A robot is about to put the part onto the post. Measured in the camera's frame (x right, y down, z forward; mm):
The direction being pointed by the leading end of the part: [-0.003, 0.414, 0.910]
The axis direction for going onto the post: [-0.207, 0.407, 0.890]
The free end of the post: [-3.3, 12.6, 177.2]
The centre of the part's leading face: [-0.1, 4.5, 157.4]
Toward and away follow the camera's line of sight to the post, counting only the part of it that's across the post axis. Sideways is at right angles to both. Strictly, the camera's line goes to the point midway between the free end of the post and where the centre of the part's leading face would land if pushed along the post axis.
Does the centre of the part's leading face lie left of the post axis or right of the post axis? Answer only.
Left
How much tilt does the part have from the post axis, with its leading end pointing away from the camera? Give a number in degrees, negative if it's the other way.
+5
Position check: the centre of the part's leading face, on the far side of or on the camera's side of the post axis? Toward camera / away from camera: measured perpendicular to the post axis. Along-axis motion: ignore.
Camera's side
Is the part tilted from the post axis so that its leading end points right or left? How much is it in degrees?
Right, 10°
